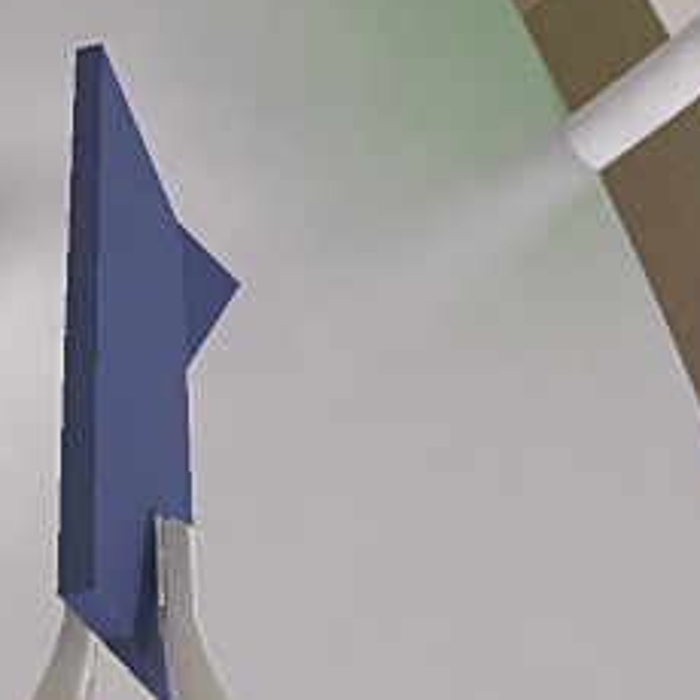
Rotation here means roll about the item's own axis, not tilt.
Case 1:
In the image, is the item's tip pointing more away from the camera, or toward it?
away

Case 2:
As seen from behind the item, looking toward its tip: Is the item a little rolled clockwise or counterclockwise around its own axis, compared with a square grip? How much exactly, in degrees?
counterclockwise, 17 degrees
